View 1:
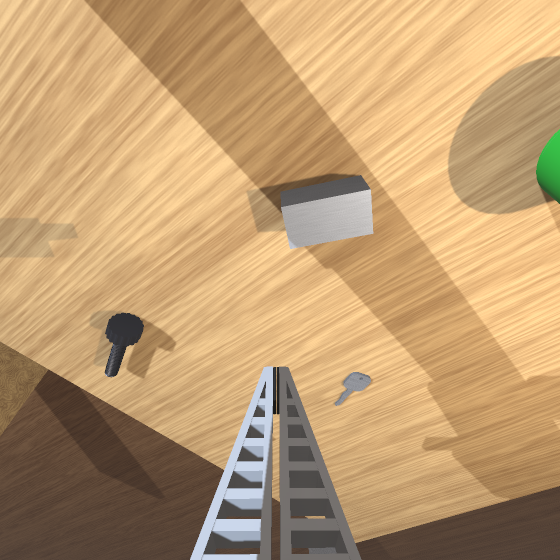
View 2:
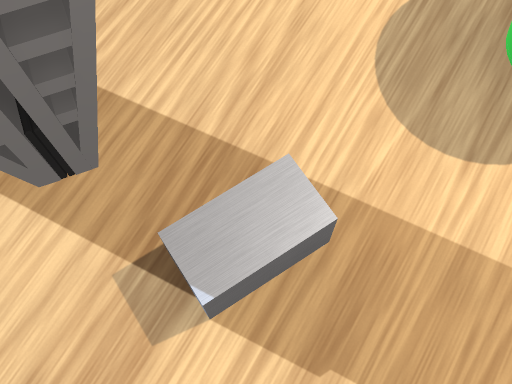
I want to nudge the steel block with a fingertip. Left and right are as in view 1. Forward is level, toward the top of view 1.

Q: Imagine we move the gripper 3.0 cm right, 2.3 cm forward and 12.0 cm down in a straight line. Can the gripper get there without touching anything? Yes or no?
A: No
